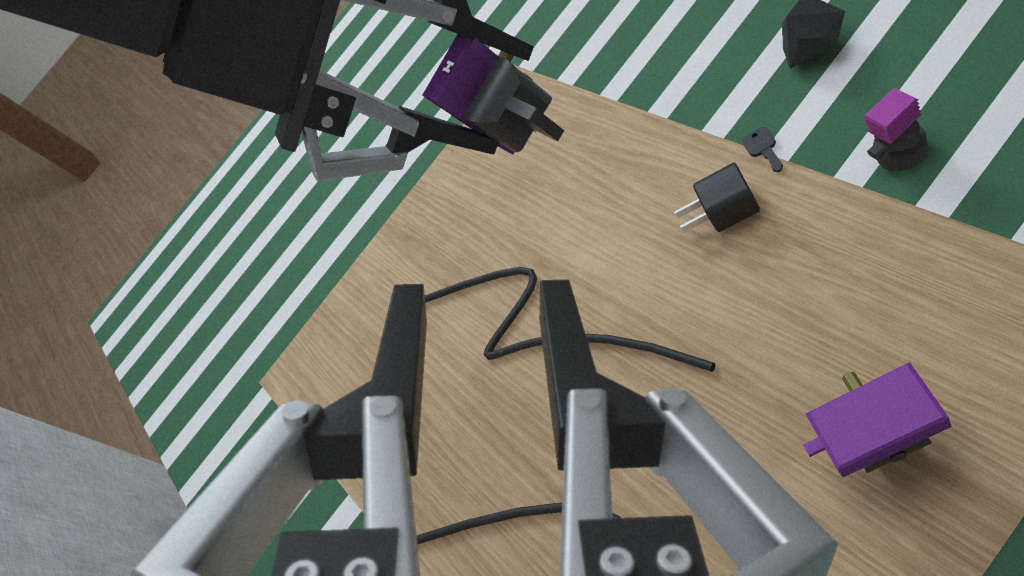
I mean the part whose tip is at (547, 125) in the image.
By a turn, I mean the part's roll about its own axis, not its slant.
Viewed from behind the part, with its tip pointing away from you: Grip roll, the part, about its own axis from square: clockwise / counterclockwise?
counterclockwise
